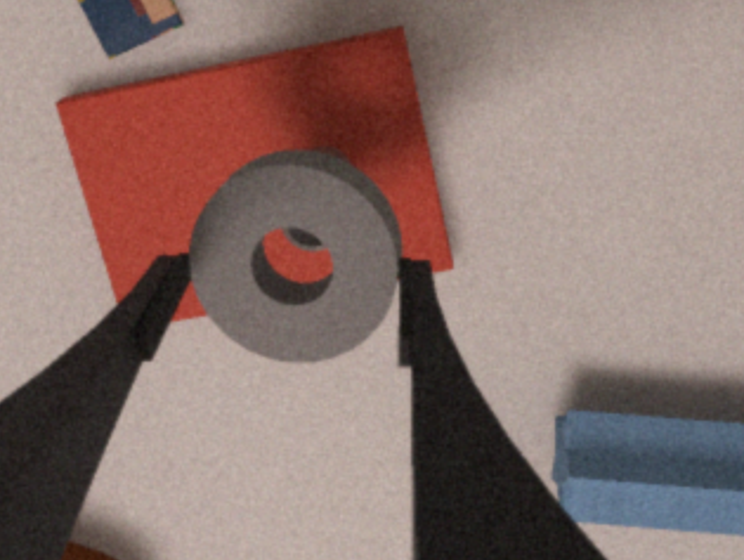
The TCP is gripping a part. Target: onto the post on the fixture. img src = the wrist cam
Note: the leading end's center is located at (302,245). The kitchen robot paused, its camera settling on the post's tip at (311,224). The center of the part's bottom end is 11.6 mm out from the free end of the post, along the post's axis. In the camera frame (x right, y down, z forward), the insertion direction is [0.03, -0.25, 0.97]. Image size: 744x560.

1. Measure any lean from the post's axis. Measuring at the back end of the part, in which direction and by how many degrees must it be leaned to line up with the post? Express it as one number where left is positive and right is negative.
-5°

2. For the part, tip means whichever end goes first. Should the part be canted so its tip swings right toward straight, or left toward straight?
Left

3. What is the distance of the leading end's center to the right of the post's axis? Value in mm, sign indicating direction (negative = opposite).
-0.6

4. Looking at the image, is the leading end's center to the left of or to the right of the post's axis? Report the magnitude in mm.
Left, 0.6 mm

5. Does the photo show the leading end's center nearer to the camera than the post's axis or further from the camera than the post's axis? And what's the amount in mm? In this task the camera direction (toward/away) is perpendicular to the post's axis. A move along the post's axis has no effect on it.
Further, 0.8 mm

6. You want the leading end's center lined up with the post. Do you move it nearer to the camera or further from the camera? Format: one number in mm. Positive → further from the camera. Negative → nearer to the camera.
-0.8

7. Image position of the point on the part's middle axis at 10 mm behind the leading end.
(293,263)

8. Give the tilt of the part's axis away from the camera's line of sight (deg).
25 deg

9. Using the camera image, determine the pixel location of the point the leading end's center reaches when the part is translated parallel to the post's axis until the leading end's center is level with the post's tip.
(307,227)
